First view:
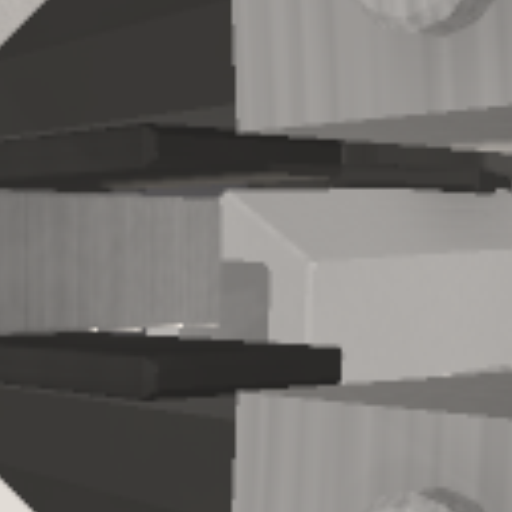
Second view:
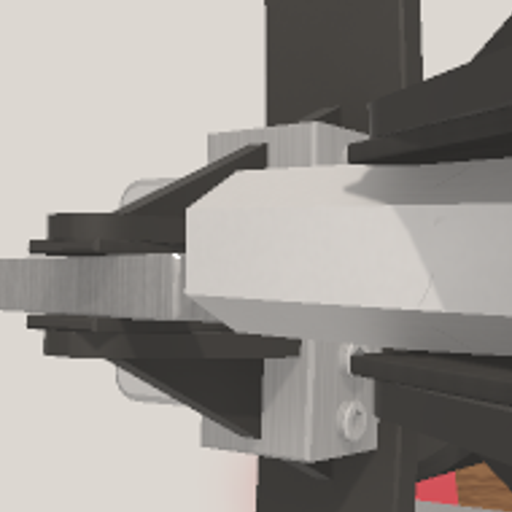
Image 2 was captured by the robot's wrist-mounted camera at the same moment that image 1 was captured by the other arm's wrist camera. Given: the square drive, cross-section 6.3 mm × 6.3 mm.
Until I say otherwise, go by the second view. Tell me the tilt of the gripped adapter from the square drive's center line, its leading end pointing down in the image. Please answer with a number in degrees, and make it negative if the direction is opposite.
-2
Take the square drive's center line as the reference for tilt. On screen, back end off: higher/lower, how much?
Lower, 2°
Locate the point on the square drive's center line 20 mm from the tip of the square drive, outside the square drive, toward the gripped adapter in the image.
(359, 289)
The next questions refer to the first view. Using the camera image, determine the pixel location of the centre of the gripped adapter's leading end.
(222, 321)
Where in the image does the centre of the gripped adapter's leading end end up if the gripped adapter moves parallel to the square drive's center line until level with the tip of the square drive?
(163, 324)
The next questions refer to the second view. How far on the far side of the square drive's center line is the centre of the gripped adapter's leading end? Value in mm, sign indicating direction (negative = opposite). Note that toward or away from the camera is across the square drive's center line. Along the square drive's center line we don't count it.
-1
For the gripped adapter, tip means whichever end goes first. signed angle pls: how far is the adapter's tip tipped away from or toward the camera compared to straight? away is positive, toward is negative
-5°
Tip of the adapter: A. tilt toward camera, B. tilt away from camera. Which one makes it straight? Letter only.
B
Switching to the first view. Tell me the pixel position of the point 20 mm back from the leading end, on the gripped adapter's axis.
(408, 302)
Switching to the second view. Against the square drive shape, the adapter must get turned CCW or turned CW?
CW
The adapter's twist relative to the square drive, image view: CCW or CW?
CCW
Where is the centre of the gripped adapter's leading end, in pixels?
(234, 251)
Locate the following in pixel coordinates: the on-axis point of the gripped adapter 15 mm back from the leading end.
(368, 254)
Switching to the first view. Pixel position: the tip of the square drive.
(178, 262)
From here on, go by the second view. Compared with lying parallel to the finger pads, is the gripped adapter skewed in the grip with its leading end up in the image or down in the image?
up
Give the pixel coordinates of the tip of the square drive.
(202, 287)
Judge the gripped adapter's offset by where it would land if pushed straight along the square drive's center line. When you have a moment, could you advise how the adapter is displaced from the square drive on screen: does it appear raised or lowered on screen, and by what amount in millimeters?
Raised, 3 mm
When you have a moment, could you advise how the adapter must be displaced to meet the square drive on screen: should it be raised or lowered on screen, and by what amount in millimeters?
Lowered, 3 mm
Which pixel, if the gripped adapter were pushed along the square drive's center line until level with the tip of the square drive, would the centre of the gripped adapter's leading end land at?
(195, 252)
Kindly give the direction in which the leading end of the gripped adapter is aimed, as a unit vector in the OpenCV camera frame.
[-0.58, -0.01, 0.81]
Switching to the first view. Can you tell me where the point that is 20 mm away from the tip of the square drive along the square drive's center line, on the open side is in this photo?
(359, 262)
